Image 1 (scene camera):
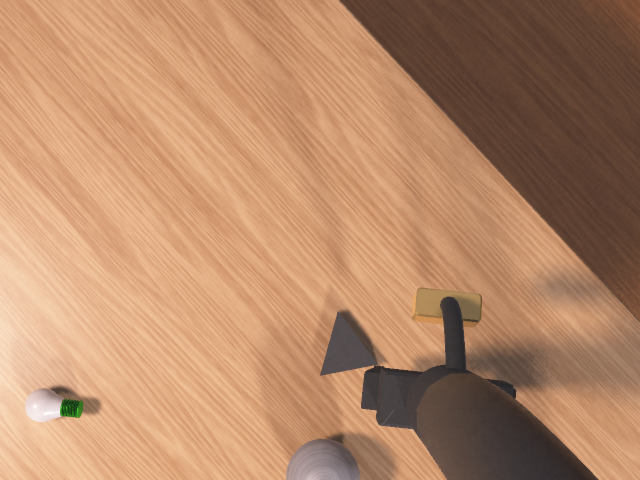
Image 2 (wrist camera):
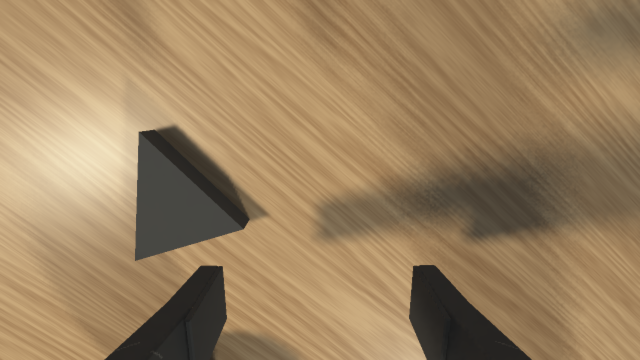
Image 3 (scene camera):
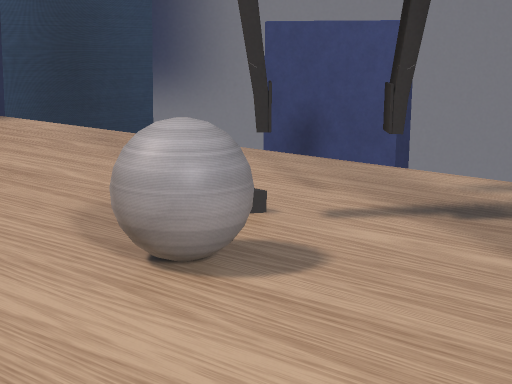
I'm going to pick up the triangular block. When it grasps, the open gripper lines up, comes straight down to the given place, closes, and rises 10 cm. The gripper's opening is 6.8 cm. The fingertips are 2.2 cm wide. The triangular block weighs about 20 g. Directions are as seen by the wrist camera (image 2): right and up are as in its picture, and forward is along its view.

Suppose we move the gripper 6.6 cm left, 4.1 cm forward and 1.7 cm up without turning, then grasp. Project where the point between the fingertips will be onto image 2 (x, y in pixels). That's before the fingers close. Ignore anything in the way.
(186, 228)

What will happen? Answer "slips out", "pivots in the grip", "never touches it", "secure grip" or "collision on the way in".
secure grip
